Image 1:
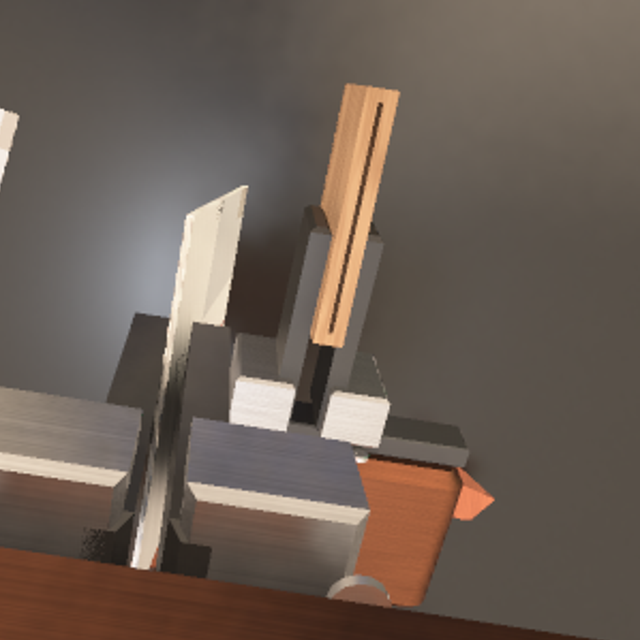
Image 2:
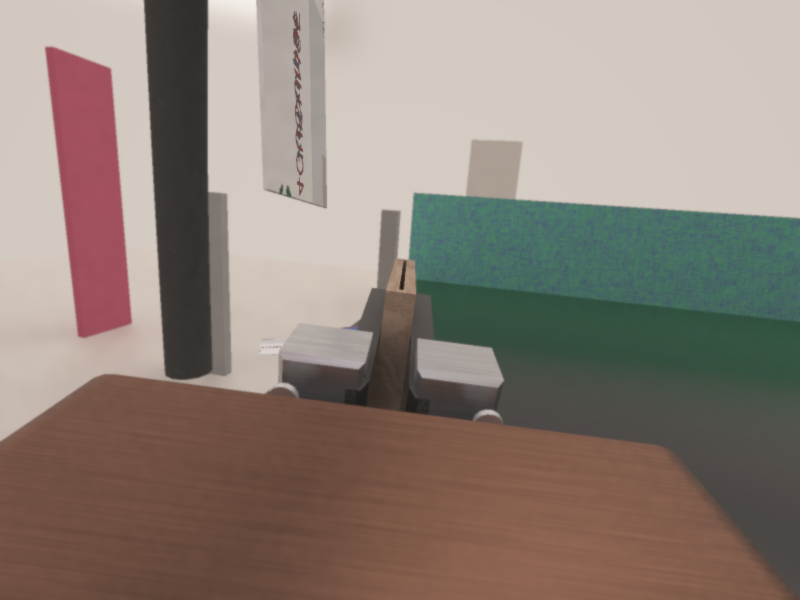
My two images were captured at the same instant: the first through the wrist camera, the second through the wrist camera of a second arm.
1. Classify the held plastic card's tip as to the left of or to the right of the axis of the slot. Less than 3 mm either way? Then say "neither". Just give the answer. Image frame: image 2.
left
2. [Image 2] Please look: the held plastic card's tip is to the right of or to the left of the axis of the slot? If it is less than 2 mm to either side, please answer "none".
left
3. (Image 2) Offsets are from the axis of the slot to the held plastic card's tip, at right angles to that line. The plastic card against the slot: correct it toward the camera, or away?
away
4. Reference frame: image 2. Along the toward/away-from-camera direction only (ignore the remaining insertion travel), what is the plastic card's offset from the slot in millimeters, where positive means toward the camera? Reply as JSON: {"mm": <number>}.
{"mm": 17.1}
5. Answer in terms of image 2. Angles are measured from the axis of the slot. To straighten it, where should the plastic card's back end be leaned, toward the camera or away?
It should be leaned toward the camera.
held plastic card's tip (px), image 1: [224, 308]
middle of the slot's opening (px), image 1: [354, 223]
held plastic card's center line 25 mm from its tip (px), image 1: [211, 331]
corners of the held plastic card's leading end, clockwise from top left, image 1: [242, 191], [246, 192], [207, 417], [203, 417]
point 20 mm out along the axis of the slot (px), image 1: [368, 239]
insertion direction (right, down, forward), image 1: [0.04, -0.33, 0.94]
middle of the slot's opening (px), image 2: [403, 272]
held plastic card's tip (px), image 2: [303, 201]
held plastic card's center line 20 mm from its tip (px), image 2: [301, 117]
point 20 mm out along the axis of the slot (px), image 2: [412, 206]
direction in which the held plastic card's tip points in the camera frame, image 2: [-0.01, 0.99, 0.16]
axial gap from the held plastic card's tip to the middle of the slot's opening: 0.0177 m
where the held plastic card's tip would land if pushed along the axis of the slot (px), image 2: [298, 270]
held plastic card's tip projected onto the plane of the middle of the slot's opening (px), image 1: [224, 289]
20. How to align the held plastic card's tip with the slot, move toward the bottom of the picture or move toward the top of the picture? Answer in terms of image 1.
up
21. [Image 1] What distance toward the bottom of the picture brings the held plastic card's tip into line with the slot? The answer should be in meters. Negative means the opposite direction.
-0.0161
